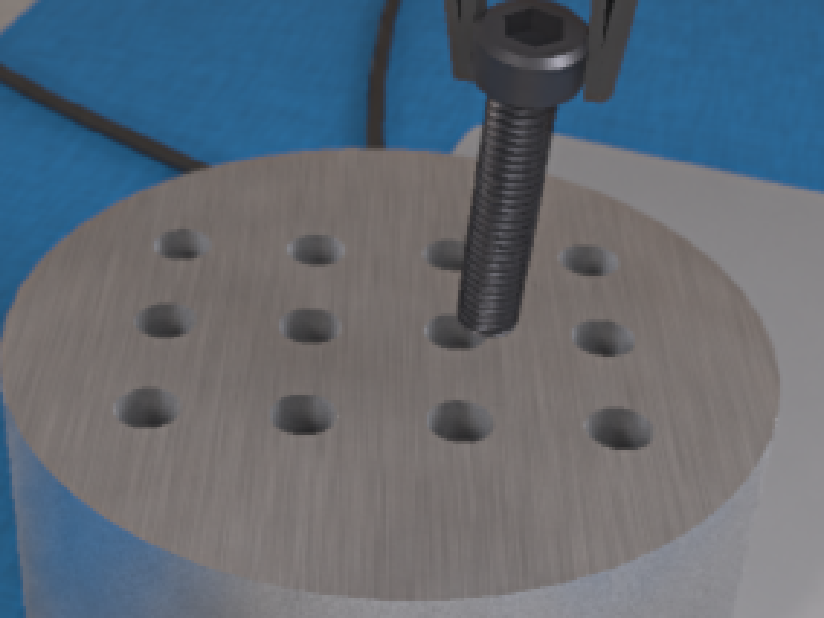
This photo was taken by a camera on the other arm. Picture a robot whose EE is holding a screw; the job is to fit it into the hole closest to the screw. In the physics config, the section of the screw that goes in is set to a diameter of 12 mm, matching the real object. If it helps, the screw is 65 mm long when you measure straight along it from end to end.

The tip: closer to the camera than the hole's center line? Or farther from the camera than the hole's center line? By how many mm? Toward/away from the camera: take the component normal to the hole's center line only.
1.2 mm closer
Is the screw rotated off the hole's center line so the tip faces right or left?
Left
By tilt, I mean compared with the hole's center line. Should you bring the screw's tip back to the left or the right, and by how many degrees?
The right, 3°
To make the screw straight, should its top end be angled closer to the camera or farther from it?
It should be angled farther from the camera.
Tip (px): (487, 316)
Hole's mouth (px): (460, 421)
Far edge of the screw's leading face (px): (489, 295)
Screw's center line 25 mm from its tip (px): (503, 217)
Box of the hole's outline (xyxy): [426, 400, 494, 442]
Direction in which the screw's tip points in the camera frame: [-0.01, 0.71, 0.71]
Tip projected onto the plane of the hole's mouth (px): (476, 426)
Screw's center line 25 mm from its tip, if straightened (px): (498, 199)
